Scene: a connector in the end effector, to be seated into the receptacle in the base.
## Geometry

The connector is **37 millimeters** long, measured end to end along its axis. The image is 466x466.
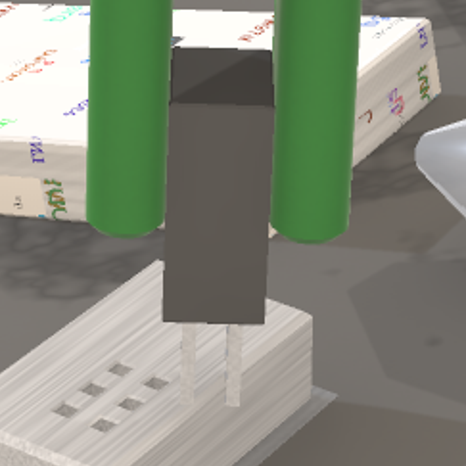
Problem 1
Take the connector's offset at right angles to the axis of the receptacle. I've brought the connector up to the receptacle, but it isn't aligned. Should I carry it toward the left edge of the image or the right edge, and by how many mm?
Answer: The left edge, 11.0 mm
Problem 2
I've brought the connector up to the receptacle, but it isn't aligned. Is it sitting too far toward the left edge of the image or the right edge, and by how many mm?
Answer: The right edge, 11.0 mm
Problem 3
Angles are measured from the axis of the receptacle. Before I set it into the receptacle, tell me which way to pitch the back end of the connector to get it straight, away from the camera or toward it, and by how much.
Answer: Toward the camera by 3.4°
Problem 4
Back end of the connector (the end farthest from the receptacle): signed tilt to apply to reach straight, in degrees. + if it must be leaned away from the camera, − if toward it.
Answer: -3.4°
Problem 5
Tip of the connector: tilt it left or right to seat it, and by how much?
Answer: Right by 1.8°
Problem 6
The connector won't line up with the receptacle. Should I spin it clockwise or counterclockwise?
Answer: Spin it 34.0° clockwise.
